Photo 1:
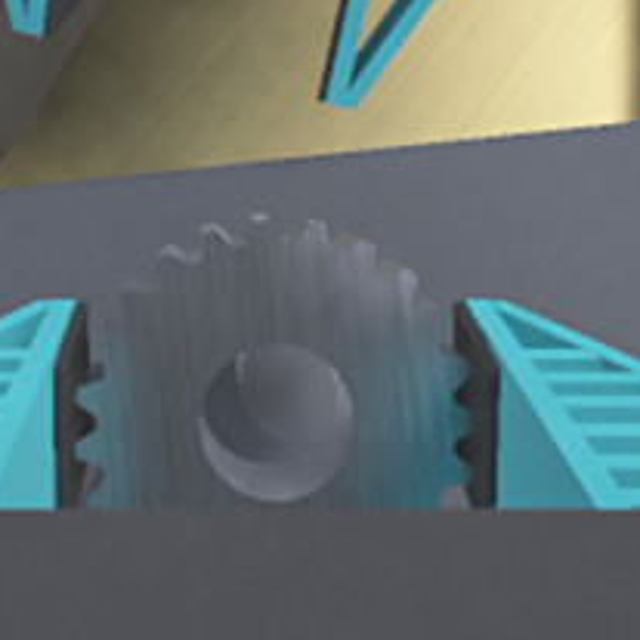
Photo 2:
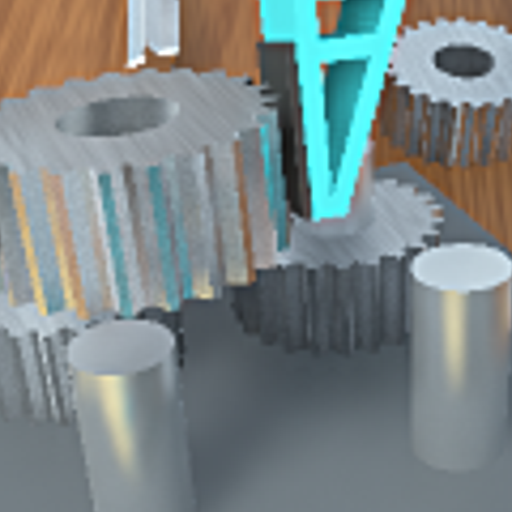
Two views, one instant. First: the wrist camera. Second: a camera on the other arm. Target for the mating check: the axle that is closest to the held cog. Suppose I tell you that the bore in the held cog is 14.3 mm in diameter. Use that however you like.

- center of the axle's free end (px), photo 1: (300, 380)
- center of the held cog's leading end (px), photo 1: (268, 394)
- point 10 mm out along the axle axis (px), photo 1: (306, 389)
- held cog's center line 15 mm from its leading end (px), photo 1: (276, 419)
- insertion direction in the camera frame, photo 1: [-0.01, 0.12, 0.99]
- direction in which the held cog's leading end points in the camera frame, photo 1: [-0.03, 0.07, 1.00]
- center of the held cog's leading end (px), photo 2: (139, 248)
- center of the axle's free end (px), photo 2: (120, 346)
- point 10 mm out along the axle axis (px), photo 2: (108, 276)
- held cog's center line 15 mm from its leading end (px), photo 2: (119, 128)
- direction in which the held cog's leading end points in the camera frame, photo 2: [0.09, 0.84, 0.54]
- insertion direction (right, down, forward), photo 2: [0.06, 0.81, 0.58]
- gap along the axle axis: 12.9 mm
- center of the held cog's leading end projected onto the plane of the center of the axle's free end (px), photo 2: (152, 339)
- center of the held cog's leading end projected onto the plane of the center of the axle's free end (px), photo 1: (264, 383)
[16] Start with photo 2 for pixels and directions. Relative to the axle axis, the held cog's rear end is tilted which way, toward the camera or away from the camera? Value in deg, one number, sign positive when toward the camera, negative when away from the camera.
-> -3.2
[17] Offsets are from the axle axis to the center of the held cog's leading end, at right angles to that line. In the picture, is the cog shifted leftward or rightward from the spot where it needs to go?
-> It's shifted rightward.
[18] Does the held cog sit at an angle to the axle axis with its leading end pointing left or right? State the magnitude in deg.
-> right, 1.0°
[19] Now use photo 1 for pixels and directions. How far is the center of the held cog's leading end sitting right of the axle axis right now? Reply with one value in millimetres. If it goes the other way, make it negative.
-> -4.2
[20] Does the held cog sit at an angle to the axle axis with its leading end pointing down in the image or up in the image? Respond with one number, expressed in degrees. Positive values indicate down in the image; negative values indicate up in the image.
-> -3.2
